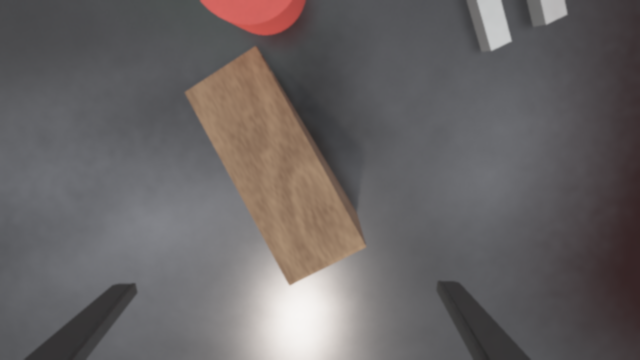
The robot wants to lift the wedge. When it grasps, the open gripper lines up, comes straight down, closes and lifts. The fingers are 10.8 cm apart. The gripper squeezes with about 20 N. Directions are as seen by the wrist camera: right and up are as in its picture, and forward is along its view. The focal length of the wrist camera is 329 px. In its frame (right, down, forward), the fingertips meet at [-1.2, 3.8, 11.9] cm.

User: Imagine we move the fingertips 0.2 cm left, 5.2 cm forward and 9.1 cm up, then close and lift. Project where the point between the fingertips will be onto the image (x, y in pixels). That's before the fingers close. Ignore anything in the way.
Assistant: [293, 78]

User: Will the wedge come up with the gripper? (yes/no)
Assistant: no

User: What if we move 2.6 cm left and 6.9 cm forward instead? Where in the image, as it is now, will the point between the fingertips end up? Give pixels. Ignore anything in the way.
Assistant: [254, 247]

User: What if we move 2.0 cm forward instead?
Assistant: [292, 271]

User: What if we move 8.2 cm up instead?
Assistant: [287, 58]

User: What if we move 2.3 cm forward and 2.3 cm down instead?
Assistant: [293, 323]

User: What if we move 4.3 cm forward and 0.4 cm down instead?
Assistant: [296, 266]

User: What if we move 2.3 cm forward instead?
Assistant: [293, 269]

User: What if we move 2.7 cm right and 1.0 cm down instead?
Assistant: [363, 313]

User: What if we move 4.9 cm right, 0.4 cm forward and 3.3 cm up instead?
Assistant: [418, 194]
